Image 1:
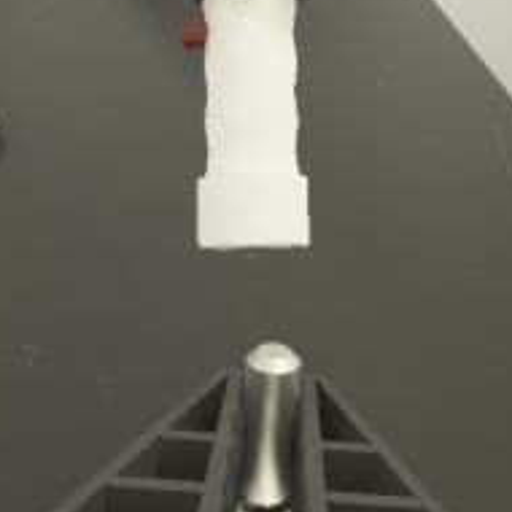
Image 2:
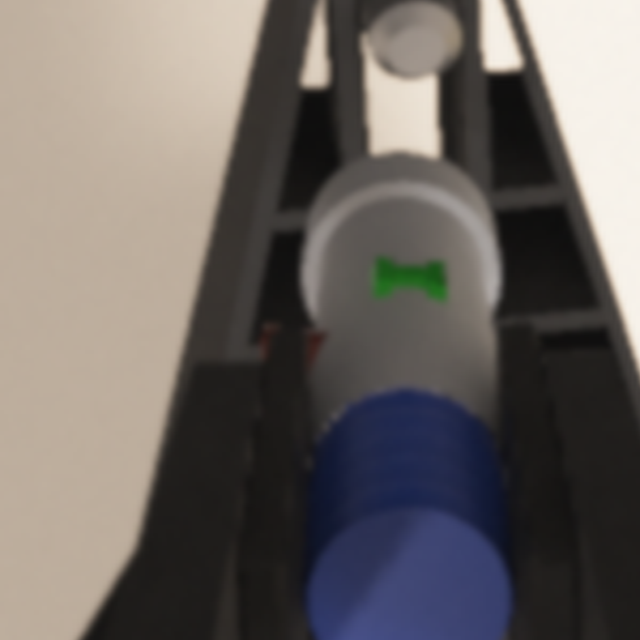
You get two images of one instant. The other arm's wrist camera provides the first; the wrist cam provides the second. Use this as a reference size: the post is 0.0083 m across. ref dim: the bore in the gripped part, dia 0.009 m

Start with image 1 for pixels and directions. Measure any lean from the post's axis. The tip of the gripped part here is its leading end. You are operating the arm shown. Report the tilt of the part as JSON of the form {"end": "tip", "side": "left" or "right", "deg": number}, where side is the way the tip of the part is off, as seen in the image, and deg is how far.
{"end": "tip", "side": "right", "deg": 4.6}
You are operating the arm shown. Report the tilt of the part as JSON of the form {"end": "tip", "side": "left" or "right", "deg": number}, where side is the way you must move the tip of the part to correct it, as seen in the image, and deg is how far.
{"end": "tip", "side": "left", "deg": 4.6}
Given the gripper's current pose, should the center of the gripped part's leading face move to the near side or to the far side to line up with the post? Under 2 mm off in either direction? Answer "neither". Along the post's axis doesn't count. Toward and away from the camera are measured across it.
far side
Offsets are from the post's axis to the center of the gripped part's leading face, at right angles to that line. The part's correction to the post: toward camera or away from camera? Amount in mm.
Away from camera, 6 mm.
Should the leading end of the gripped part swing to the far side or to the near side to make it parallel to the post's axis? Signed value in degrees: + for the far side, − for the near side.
+20.4
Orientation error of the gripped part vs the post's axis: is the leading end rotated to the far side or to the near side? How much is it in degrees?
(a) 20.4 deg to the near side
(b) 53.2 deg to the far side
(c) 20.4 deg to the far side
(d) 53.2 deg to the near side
a
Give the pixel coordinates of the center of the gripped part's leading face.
[253, 247]
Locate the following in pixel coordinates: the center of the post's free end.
[274, 350]
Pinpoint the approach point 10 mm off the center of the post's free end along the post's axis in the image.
[278, 289]
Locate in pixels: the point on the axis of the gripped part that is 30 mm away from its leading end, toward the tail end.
[249, 33]
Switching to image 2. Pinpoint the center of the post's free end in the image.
[416, 51]
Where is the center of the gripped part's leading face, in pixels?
[400, 238]
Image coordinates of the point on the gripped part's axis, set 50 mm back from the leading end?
[407, 506]
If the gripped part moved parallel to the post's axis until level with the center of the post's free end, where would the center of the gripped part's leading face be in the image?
[376, 110]
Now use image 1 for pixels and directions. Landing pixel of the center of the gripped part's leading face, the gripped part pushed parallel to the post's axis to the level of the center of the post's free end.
[246, 367]
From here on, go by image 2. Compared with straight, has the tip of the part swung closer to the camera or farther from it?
farther
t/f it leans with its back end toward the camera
true
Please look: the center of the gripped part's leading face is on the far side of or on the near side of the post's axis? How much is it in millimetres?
far side, 5 mm
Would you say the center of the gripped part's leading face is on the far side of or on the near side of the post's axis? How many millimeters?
far side, 5 mm
